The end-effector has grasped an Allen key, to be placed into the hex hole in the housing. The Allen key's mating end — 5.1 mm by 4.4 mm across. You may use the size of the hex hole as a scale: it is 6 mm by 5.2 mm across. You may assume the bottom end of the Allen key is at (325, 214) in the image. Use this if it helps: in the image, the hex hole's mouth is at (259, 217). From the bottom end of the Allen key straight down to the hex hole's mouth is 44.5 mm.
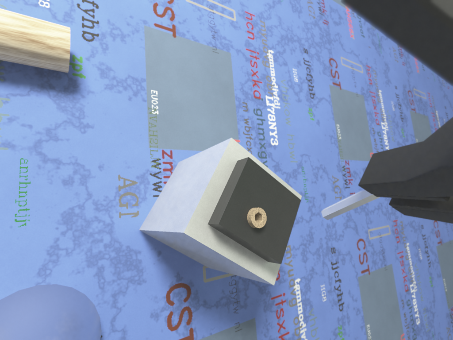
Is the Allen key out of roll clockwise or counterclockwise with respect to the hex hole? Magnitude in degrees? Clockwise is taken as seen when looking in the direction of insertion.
Unclear from this view: somewhere between 11 degrees clockwise and 23 degrees counterclockwise. A closer look or another angle would help.
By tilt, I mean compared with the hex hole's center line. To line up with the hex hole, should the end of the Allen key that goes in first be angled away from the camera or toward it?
toward
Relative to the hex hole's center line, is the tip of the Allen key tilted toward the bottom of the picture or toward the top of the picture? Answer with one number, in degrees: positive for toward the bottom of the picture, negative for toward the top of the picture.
17
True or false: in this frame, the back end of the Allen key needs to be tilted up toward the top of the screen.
False
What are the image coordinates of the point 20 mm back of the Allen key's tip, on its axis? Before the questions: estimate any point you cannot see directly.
(362, 197)
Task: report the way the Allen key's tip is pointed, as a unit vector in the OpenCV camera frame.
[-0.41, 0.46, 0.79]
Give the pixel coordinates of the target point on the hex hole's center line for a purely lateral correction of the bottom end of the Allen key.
(326, 215)
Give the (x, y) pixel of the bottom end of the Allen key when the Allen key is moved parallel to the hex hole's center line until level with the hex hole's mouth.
(258, 216)
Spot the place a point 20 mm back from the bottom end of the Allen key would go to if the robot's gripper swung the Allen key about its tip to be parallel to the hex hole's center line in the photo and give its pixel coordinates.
(371, 213)
